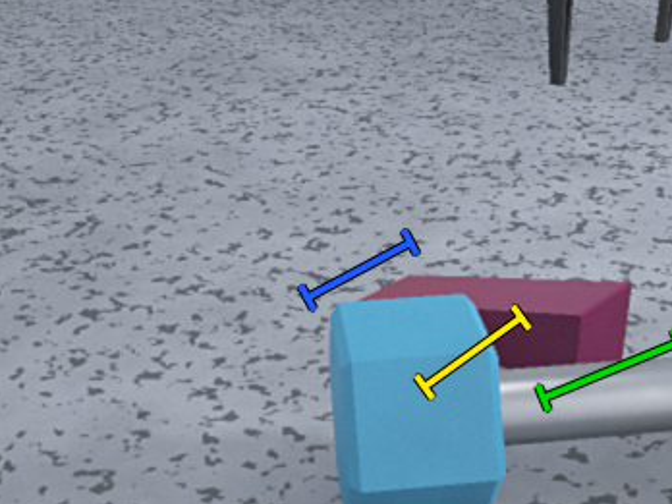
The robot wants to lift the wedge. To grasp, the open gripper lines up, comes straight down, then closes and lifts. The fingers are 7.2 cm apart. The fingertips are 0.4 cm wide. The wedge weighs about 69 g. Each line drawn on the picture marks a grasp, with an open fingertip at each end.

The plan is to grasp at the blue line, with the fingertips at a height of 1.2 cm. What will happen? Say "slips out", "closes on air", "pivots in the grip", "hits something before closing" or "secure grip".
closes on air
